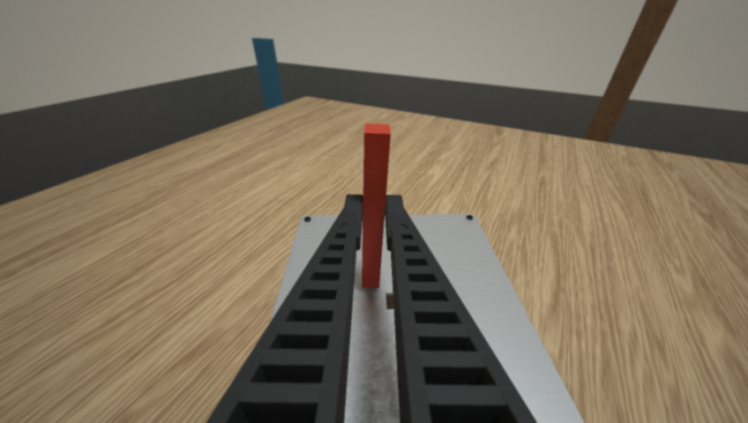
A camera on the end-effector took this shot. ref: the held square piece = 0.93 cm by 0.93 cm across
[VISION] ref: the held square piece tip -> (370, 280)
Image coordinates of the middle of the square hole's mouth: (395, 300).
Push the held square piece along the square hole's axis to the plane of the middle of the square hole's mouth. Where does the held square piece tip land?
(370, 285)

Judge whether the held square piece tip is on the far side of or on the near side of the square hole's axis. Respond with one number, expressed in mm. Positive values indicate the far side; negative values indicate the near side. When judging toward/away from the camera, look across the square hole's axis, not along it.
9.0

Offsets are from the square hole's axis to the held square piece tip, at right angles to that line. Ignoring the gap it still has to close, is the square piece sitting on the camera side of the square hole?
No

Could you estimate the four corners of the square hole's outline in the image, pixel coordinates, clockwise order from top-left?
(385, 292), (403, 292), (406, 308), (386, 308)

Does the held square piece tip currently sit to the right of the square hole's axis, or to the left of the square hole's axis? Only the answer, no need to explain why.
left

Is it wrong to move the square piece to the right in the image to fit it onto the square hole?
No

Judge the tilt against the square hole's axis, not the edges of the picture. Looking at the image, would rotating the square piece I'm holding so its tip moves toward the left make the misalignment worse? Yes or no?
Yes

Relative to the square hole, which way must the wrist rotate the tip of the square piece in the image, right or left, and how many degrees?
Right, 2 degrees

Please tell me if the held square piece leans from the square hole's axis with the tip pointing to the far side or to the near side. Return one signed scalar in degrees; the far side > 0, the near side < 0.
1
